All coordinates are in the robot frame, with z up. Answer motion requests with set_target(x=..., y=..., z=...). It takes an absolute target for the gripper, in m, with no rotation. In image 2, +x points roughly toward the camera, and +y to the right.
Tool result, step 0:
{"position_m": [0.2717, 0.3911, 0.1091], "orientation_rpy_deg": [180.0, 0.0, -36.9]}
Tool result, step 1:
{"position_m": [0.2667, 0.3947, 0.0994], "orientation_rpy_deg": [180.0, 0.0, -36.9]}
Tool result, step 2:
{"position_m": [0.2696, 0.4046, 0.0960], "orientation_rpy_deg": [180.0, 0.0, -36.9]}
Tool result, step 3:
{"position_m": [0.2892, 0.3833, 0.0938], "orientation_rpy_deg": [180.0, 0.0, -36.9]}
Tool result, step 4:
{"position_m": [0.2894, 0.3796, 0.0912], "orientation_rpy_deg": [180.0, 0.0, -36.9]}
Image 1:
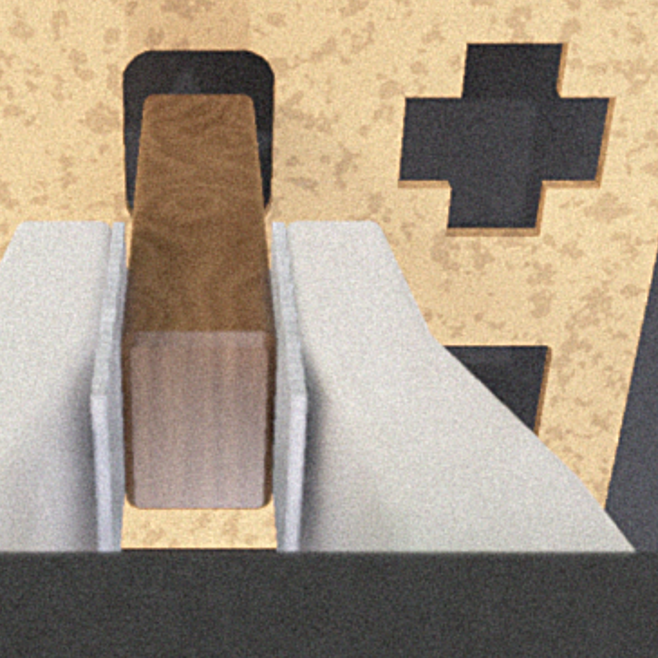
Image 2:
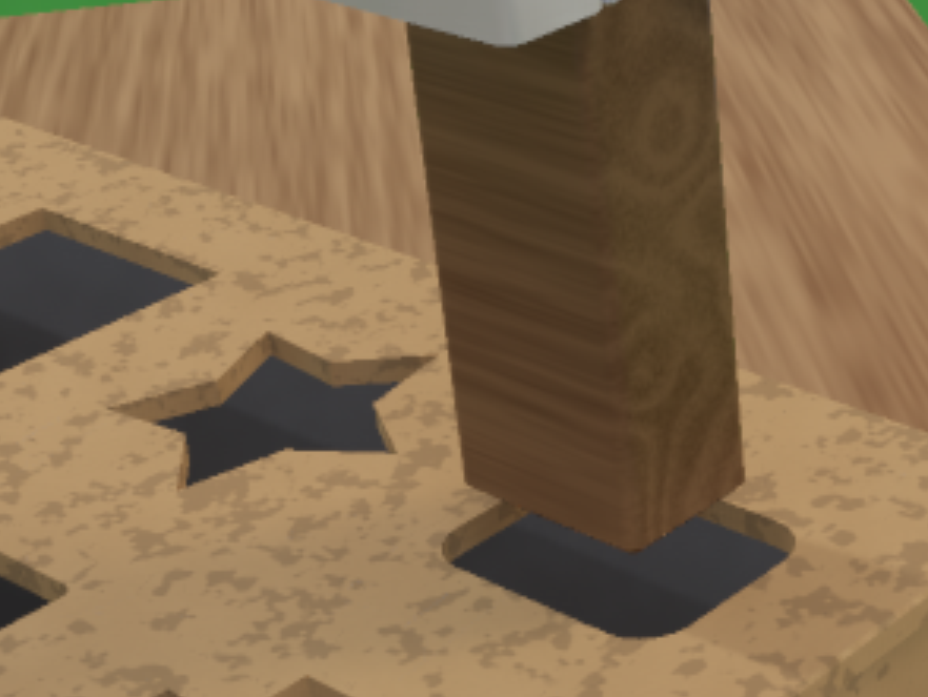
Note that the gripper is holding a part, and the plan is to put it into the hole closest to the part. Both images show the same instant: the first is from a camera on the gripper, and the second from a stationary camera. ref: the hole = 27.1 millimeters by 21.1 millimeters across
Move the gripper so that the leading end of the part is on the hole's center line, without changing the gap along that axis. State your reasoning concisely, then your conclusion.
Now at [0.2894, 0.3796, 0.0912]
Move by [0.0005, 0.0007, 0.0000]
x: 0.2894 + 0.0005 = 0.2899
y: 0.3796 + 0.0007 = 0.3803
z: 0.0912 + 0.0000 = 0.0912
=> set_target(x=0.2899, y=0.3803, z=0.0912)

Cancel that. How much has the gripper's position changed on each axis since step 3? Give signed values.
[0.0002, -0.0037, -0.0026]
